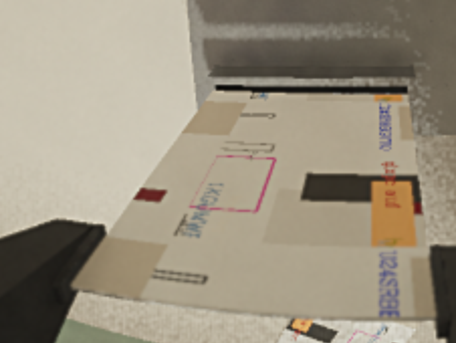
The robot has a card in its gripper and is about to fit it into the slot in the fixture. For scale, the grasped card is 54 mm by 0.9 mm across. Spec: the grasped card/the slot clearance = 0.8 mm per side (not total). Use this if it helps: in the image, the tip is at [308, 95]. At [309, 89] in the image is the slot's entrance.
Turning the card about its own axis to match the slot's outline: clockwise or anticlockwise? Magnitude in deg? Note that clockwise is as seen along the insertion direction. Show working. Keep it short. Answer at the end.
Across its tip, its midline runs from [217, 92] to [402, 96]
Matched to the slot, that would run from [217, 93] to [402, 94]
So it's rolled about 1° clockwise
Final answer: anticlockwise, 1°
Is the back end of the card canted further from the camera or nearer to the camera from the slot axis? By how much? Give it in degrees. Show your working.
Tip at [308, 95]
50 mm back along its center line: [279, 188]
If it were straight, that would be at [281, 189]
The difference has a component of 0.5 px nearer to the camera
At about 4.29 px/mm, that's 0.5 / 4.29 = 0.1 mm
Its back end leans asin(0.1 / 50) = 0° that way
Final answer: 0°
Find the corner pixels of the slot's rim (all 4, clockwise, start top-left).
[214, 84], [407, 85], [407, 93], [215, 92]
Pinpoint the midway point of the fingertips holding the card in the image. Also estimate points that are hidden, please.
[259, 249]
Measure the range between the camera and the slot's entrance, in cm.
16.5 cm
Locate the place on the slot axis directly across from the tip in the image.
[306, 99]
